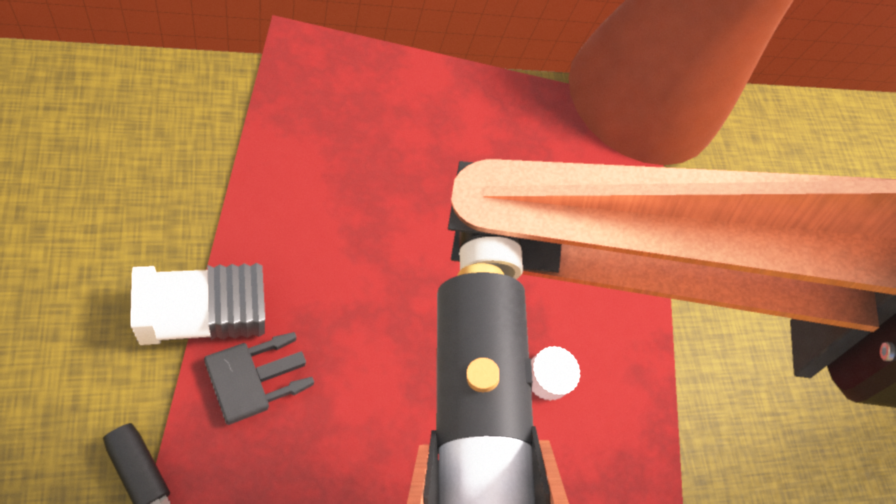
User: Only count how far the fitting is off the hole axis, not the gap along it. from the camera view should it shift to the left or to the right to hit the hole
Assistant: to the right
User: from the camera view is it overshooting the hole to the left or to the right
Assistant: to the left
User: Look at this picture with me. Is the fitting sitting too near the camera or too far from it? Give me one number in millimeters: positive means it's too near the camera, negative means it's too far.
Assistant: +2.2 mm
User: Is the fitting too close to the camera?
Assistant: Yes.
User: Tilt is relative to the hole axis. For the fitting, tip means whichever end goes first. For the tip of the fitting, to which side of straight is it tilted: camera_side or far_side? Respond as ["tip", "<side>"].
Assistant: ["tip", "far_side"]
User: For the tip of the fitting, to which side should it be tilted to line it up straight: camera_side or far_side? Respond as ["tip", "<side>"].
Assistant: ["tip", "camera_side"]
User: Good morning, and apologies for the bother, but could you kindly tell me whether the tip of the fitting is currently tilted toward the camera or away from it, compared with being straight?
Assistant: Away
